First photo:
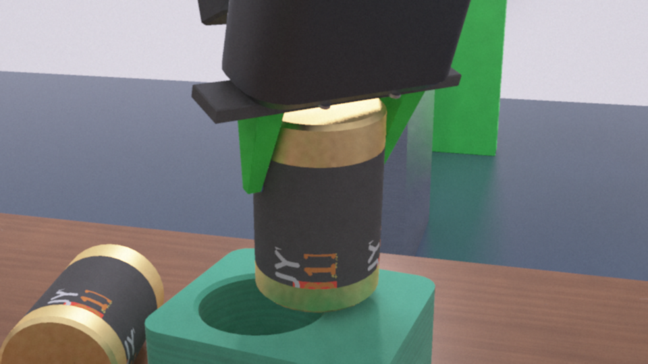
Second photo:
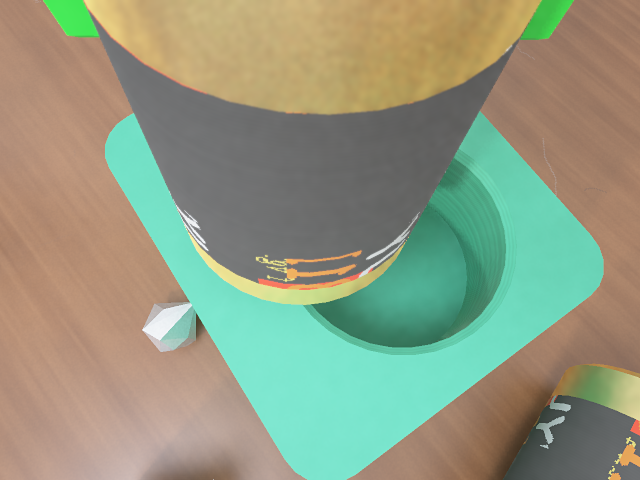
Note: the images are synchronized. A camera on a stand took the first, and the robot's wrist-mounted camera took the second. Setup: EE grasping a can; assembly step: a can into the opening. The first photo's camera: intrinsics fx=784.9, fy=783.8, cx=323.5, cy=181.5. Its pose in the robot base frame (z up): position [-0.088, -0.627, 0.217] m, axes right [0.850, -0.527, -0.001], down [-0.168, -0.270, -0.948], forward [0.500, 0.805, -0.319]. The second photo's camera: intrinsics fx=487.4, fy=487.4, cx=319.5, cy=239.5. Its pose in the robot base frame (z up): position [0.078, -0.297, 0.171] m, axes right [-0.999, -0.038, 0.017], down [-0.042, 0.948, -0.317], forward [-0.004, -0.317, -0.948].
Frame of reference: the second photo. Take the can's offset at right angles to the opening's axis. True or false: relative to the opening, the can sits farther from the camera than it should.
True
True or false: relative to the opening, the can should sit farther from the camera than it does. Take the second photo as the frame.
False
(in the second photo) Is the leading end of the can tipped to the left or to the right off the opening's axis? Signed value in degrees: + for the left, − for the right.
1
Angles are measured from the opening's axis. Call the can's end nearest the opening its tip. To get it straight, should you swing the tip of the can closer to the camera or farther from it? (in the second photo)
farther
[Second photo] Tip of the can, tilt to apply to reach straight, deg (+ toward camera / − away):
-6°
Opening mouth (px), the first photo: (261, 301)
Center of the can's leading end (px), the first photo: (317, 280)
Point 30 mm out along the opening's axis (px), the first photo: (260, 240)
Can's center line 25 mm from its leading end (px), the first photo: (317, 232)
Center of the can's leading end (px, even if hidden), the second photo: (299, 197)
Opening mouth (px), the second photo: (397, 233)
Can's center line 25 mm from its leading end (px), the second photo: (302, 138)
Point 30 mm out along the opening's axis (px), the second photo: (422, 184)
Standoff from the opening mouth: 7 mm
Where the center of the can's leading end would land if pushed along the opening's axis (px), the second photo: (300, 207)
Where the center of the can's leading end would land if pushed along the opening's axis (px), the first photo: (317, 293)
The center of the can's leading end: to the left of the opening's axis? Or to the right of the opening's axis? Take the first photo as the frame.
Right
